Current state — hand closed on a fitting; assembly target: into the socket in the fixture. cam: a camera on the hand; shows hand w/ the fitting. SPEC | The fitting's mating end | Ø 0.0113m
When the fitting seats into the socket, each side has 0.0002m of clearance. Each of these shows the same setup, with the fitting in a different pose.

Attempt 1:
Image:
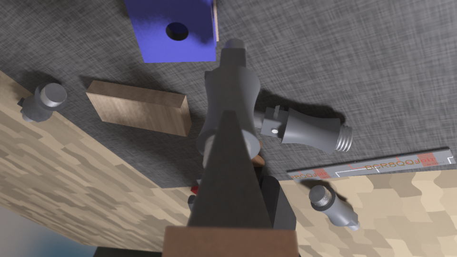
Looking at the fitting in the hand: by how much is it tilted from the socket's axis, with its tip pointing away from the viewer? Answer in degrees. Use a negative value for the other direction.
2

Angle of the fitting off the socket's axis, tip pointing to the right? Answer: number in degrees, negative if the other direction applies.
3
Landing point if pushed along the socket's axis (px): (235, 35)

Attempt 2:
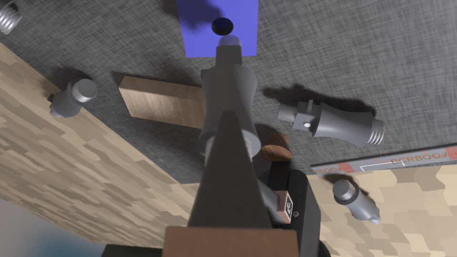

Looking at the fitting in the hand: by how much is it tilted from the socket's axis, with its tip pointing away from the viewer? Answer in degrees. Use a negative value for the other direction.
0

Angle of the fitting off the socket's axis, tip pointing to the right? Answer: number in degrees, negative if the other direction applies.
0
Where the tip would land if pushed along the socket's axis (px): (229, 22)
